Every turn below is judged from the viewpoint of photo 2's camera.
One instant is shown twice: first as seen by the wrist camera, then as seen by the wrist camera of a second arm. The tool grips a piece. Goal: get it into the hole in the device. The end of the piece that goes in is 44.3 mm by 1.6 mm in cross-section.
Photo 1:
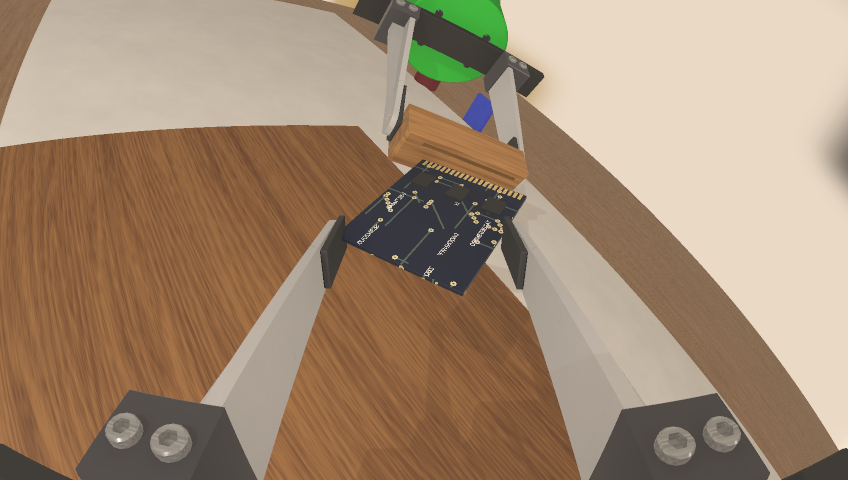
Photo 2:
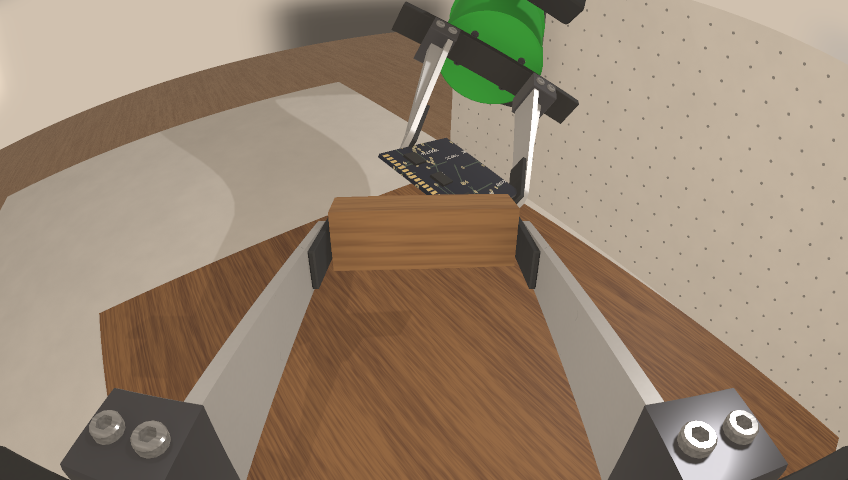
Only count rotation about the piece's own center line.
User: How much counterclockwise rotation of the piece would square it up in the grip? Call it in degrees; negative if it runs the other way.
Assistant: -3
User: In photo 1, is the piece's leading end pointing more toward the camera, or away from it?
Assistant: Away
